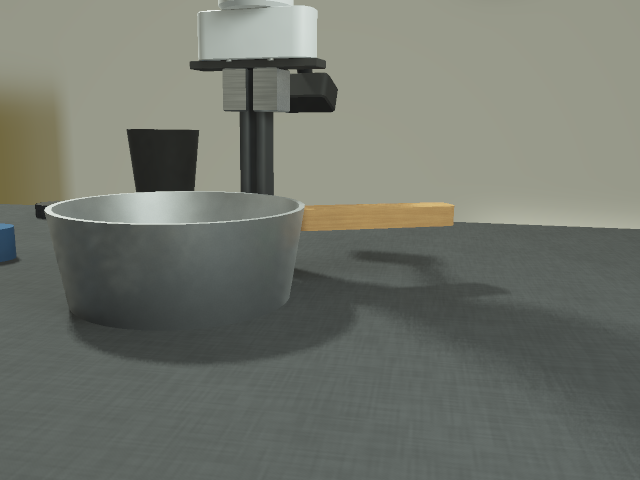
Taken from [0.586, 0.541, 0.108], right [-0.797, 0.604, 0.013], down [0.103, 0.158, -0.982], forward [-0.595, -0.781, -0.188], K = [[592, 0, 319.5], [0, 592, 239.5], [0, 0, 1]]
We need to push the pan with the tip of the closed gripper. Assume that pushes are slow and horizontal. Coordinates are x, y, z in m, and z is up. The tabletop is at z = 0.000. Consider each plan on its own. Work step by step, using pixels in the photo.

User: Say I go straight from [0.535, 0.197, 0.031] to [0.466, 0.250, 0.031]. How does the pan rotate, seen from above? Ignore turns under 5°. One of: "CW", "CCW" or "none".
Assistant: Center of mass: [192, 262]
Path: [2, 271] to [166, 273]
Looking along the push, its line passes 0.069 m right of the center of mass.
Pushing on the right turns it counterclockwise.
Answer: CCW

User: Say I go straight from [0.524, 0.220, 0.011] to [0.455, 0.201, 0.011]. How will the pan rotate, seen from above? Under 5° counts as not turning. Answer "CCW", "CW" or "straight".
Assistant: Center of mass: [192, 262]
Path: [37, 314] to [153, 286]
Looking along the push, its line passes 0.001 m left of the center of mass.
That leaves almost no lever to turn it.
Answer: straight

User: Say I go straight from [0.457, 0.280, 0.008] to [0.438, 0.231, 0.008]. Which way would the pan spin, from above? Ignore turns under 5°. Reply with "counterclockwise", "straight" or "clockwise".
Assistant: Center of mass: [192, 262]
Path: [208, 327] to [199, 299]
Looking along the push, its line passes 0.001 m right of the center of mass.
That leaves almost no lever to turn it.
Answer: straight

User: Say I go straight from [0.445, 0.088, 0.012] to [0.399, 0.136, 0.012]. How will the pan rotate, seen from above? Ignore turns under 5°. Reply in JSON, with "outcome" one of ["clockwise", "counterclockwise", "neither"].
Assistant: Center of mass: [192, 262]
Path: [108, 251] to [191, 255]
Looking along the push, its line passes 0.060 m left of the center of mass.
Pushing on the left turns it clockwise.
Answer: {"outcome": "clockwise"}

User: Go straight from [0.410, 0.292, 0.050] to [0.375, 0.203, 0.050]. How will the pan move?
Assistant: Center of mass: [192, 262]
Path: [299, 239] to [265, 213]
Looking along the push, its line passes 0.049 m right of the center of mass.
Pushing on the right turns it counterclockwise.
Answer: It slides, and turns counterclockwise by about 35° (seen from above).
